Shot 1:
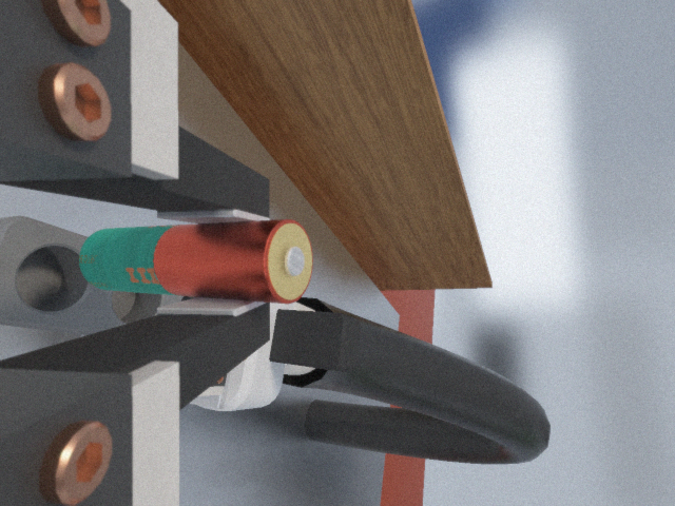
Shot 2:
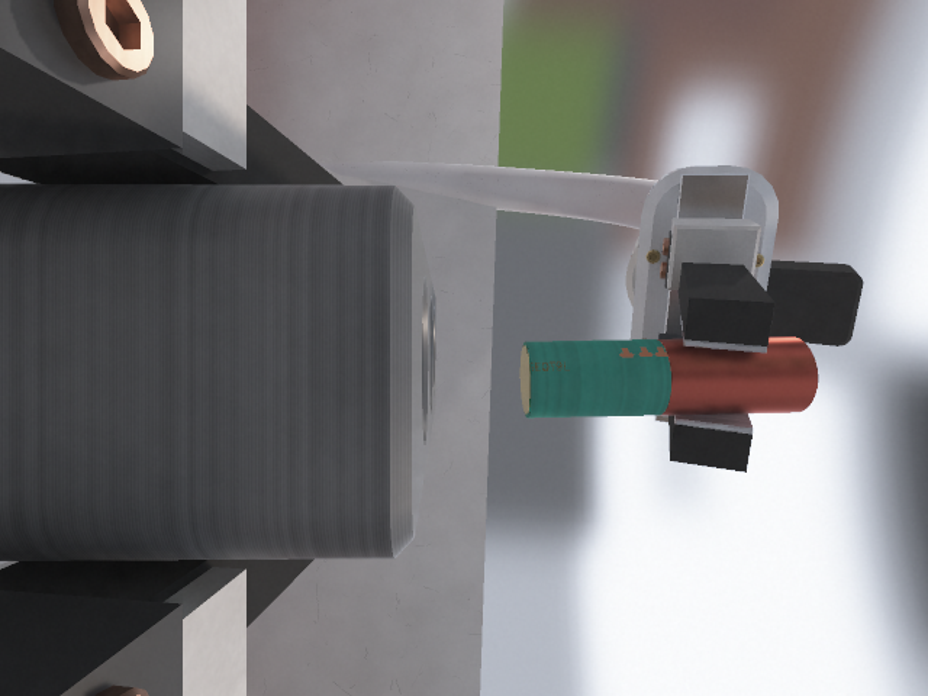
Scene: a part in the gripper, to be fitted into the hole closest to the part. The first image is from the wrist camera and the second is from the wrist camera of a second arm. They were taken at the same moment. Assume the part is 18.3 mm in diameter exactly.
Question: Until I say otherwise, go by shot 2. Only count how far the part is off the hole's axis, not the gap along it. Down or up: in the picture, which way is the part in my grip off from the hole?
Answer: down
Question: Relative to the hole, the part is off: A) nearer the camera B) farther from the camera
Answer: A
